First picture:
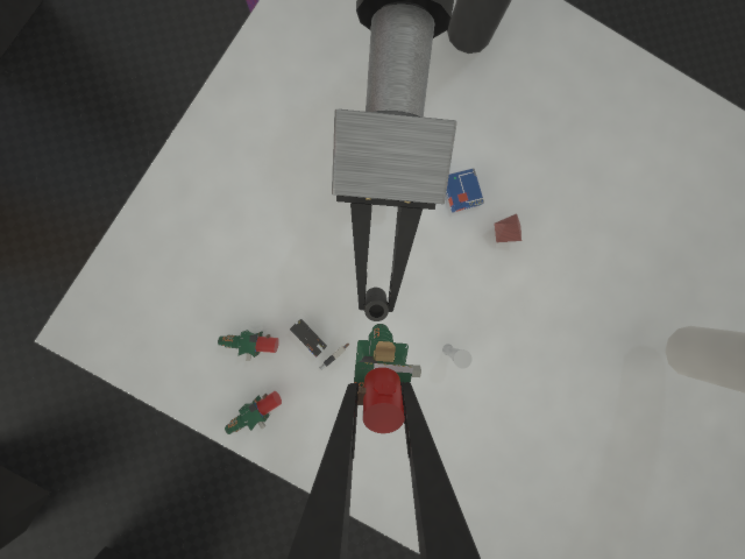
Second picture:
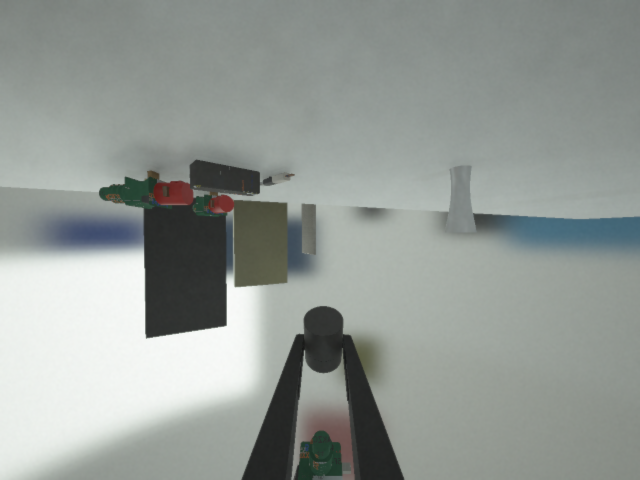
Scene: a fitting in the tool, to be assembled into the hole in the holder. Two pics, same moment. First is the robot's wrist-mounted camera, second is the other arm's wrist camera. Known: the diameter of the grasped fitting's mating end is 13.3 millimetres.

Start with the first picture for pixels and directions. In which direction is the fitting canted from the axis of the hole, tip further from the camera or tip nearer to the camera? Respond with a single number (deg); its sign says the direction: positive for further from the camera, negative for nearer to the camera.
0
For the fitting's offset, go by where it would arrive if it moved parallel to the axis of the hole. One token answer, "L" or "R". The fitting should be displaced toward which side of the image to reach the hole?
L
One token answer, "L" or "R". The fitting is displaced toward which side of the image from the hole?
R
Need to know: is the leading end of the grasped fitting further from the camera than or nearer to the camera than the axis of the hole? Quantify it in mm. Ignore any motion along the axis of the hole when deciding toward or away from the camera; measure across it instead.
nearer, 18.7 mm
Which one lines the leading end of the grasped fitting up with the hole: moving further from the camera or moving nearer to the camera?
further
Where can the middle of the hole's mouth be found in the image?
(376, 311)
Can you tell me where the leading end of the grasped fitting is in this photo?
(380, 330)
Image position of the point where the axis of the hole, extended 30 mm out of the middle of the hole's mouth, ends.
(377, 327)
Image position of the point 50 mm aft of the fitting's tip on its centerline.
(382, 377)
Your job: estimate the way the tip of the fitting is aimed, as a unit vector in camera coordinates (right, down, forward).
[0.01, -0.38, 0.92]
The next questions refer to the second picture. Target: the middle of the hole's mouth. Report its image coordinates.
(323, 356)
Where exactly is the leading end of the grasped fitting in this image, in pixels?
(321, 440)
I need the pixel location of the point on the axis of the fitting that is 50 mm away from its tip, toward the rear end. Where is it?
(319, 472)
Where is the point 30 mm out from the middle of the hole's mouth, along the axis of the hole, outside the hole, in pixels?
(323, 384)
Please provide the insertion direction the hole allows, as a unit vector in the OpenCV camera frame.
[-0.01, -0.90, -0.43]
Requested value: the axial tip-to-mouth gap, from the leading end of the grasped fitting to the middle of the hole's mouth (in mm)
64.7 mm
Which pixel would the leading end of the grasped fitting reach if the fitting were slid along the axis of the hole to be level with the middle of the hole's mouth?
(321, 383)
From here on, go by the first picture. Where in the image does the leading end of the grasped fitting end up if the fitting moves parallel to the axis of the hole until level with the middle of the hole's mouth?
(377, 294)
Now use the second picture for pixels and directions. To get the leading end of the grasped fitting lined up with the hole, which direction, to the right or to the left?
right
